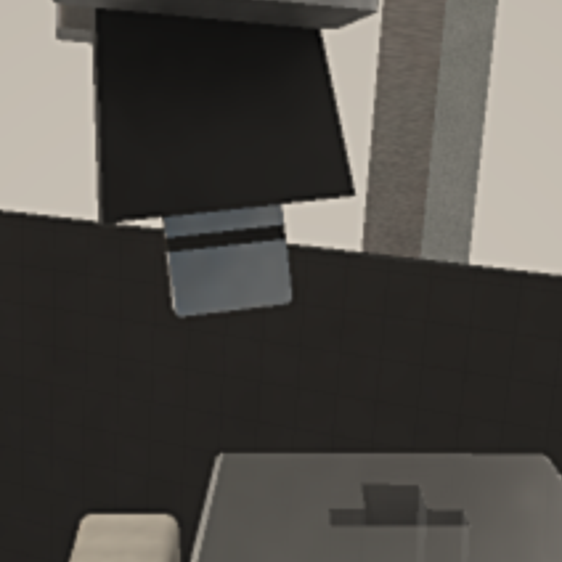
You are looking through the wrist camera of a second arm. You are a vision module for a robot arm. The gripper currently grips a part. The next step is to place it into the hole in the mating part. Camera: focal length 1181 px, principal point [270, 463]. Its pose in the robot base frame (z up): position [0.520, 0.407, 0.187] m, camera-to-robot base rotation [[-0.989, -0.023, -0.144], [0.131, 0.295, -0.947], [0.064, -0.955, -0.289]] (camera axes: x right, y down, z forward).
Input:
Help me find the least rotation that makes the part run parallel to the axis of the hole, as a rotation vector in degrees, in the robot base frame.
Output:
[-5, -5, 0]
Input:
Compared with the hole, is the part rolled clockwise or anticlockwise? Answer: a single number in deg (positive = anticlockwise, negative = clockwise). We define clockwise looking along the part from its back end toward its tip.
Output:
+11
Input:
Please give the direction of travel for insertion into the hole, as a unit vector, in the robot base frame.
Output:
[-0.07, 0.02, -1.00]
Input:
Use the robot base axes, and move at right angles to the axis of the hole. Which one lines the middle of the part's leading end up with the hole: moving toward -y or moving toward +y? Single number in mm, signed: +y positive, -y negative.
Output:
+7.1
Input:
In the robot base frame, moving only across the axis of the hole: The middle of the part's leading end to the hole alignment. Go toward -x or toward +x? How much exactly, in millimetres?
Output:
7.6 mm -x
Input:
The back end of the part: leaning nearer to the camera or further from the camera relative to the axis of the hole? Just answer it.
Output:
Further
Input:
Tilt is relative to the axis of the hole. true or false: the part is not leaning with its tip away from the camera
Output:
true
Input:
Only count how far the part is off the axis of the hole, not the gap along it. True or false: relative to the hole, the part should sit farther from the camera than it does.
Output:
False
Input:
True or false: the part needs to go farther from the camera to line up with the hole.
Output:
False
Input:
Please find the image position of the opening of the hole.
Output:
[394, 504]
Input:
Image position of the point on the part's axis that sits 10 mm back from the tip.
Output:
[205, 111]
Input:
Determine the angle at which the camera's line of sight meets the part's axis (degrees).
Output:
85
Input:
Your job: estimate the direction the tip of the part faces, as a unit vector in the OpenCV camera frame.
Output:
[0.11, 0.97, 0.22]
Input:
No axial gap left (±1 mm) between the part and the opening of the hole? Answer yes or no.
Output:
No
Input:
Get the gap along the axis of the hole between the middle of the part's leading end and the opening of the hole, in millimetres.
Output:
9.1
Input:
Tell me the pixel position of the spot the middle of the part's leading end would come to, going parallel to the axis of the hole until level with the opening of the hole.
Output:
[230, 470]
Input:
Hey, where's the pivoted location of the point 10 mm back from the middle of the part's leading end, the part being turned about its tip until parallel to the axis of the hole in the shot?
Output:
[224, 110]
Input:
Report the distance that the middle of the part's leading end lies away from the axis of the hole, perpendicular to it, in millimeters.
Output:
10.4
